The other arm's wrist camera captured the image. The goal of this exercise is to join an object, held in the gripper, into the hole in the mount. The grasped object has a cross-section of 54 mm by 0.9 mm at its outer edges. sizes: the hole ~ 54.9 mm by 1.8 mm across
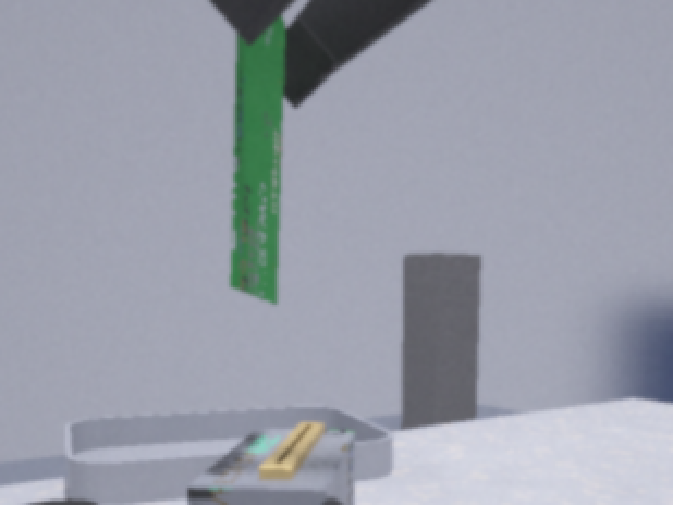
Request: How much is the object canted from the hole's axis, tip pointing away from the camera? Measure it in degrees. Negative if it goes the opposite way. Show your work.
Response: If it were straight, the object would be seen about 89° from end-on
It's seen about 94° from end-on
Its top leans 94 - 89 = 5° farther from the camera, so its tip points closer to the camera
=> -5

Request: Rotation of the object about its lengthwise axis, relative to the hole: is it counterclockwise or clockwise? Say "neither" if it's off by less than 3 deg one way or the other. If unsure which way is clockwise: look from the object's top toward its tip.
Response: neither

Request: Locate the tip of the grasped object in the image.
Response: (256, 297)

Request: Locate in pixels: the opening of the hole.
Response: (296, 441)

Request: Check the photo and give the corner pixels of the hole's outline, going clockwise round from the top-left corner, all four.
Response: (307, 424), (313, 424), (281, 463), (274, 463)

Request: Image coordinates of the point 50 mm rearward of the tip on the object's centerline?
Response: (261, 113)

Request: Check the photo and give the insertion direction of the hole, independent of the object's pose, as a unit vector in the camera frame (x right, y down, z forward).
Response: [-0.01, 0.99, 0.16]

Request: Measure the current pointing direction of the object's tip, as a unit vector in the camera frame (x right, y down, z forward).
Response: [-0.04, 1.00, 0.06]

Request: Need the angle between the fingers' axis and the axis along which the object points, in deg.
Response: 47 deg

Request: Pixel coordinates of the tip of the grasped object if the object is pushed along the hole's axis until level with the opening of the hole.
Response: (259, 444)
